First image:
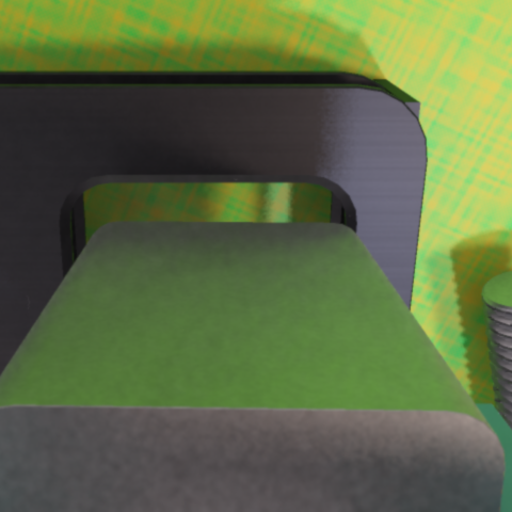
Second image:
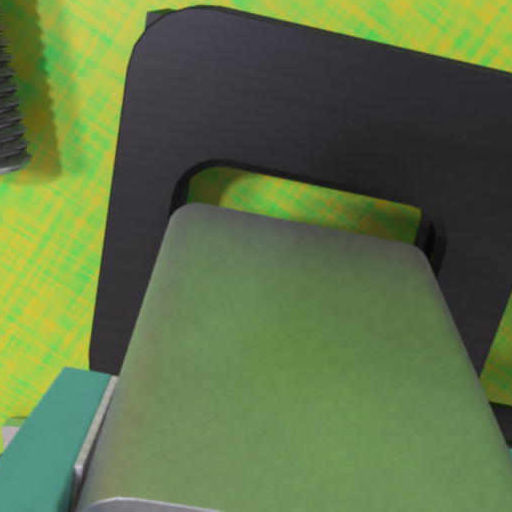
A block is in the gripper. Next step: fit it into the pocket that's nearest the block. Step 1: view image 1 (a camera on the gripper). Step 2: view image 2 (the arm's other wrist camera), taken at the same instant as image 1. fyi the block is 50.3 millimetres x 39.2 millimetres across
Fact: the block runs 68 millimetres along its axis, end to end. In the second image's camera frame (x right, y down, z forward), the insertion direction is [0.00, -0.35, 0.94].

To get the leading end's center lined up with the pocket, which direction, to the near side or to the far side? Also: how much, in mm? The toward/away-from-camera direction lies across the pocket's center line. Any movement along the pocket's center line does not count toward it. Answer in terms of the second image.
Far side, 1.0 mm
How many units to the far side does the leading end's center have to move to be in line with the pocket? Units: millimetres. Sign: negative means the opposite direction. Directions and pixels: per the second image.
1.0
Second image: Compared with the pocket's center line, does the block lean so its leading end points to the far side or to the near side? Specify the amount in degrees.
Near side, 6 degrees
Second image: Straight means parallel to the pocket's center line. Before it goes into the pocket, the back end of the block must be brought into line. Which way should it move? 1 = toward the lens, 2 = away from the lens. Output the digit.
1
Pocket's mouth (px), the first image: (208, 287)
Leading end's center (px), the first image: (224, 322)
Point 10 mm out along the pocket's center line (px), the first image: (208, 309)
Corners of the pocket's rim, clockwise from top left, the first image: (66, 184), (350, 184), (335, 379), (80, 379)
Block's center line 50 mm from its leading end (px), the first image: (226, 480)
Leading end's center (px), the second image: (284, 310)
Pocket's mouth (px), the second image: (296, 283)
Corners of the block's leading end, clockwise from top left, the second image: (172, 197), (436, 248), (378, 406), (145, 366)
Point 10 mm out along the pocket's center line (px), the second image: (297, 303)
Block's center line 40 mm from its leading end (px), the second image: (287, 460)
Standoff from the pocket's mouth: 14.7 mm
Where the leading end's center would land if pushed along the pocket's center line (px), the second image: (283, 280)
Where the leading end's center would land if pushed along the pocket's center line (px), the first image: (222, 288)
